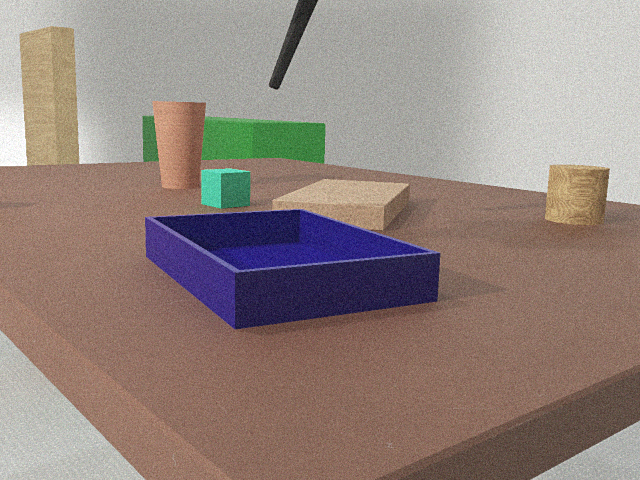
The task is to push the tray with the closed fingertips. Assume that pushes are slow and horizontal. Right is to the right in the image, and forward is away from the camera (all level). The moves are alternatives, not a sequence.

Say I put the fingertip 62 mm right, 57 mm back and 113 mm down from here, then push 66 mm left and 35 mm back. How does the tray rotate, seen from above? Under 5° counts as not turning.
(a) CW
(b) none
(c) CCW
c

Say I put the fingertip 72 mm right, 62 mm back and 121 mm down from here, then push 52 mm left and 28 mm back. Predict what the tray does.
It slides, and turns counterclockwise by about 10° (seen from above).

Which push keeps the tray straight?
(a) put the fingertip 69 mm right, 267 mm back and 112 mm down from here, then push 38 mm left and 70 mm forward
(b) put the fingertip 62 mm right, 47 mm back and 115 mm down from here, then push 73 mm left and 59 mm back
(a)
